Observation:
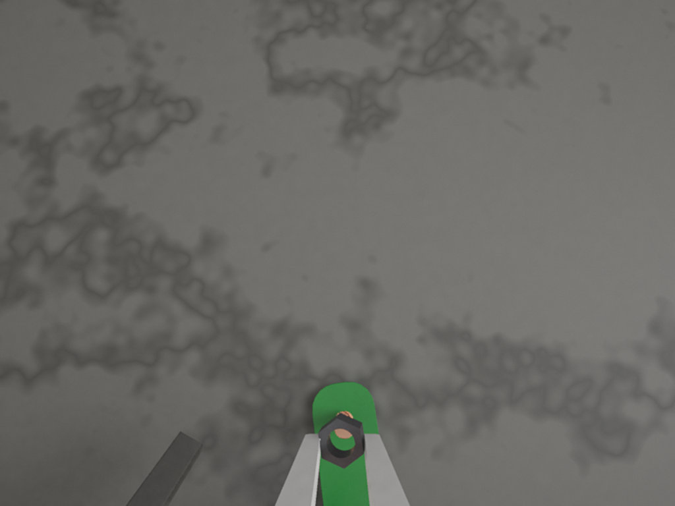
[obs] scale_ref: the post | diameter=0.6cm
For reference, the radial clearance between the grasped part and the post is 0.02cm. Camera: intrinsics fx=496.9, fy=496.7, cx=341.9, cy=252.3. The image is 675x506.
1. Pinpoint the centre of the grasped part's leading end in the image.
(343, 436)
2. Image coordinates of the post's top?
(344, 428)
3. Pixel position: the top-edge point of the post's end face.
(344, 417)
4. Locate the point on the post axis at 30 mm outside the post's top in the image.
(344, 444)
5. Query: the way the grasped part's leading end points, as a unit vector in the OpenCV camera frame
[0.14, 0.05, 0.99]
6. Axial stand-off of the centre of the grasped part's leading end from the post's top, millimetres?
Hard to tell from nearly end-on: probably 15 to 31 mm. A look from the side would settle it.
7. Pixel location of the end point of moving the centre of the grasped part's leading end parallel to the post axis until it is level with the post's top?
(343, 423)
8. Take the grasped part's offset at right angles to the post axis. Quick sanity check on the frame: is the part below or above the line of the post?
Above
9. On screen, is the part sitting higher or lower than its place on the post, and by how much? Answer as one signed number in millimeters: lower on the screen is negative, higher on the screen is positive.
+1 mm
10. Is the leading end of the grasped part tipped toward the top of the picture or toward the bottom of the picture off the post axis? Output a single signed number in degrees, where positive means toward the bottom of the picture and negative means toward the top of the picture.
-10
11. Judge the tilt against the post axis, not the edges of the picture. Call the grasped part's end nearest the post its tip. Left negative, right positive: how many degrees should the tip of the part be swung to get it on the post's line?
-8°
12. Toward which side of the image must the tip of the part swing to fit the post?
Left
